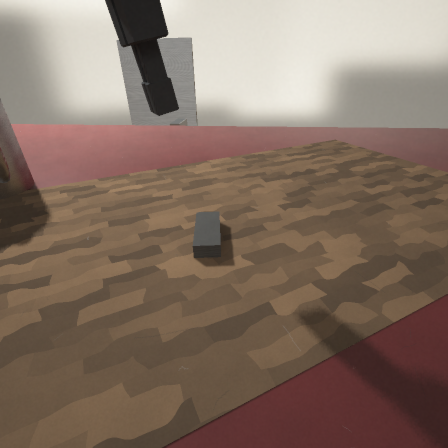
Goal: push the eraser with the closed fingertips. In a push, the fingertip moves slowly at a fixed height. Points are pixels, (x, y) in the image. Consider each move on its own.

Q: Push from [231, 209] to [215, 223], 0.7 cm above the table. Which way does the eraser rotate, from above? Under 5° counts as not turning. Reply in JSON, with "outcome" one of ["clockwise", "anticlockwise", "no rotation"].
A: {"outcome": "anticlockwise"}

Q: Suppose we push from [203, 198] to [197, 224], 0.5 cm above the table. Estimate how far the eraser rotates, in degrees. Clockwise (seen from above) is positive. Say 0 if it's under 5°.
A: -23

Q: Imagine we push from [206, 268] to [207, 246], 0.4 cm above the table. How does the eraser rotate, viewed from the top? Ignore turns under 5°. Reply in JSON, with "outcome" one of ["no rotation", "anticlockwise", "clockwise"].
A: {"outcome": "no rotation"}

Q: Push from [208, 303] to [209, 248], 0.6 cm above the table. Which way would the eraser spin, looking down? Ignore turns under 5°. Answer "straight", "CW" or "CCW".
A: straight

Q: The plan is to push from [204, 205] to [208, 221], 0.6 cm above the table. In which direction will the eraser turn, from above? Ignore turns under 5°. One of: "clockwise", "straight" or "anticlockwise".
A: straight

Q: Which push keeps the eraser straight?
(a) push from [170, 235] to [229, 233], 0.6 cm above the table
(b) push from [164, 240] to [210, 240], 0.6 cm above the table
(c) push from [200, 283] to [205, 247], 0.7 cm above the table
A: (c)
